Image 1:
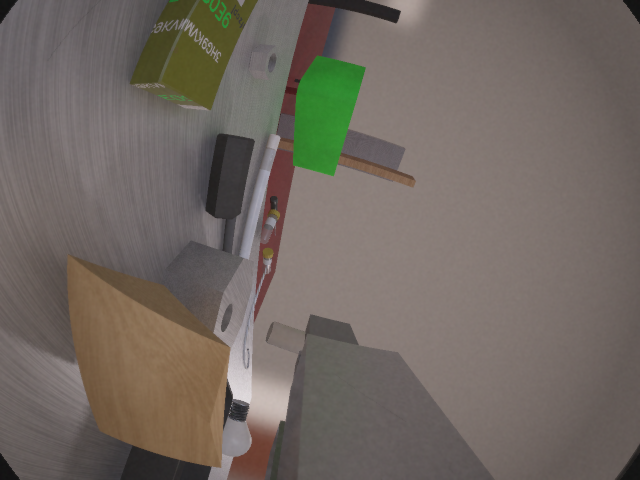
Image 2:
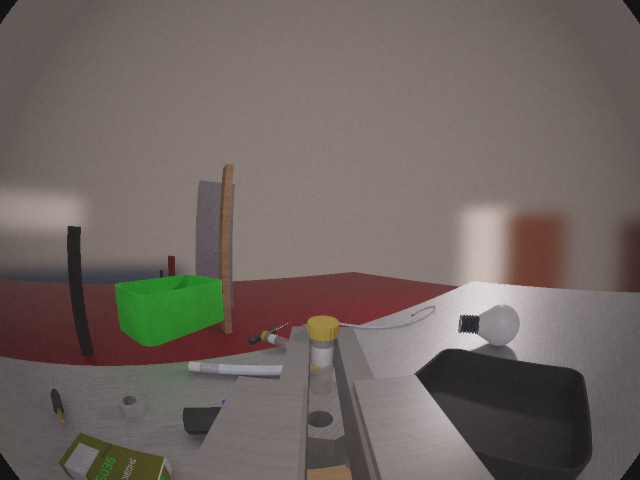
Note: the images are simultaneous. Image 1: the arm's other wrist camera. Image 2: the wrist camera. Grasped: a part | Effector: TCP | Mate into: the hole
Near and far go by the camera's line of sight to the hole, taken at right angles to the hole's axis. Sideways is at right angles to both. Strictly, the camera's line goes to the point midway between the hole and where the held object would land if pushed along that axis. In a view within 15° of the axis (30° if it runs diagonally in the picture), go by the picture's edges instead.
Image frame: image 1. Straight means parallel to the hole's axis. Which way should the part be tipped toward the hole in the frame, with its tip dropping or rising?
dropping
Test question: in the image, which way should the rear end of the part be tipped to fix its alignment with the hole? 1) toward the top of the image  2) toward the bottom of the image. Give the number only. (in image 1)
1
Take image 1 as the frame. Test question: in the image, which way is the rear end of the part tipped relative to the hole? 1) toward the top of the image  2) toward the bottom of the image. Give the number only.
2
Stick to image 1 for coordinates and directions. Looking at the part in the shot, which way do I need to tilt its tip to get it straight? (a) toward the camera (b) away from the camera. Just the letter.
a
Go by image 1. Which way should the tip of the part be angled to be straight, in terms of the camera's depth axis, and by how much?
Toward the camera, 6°
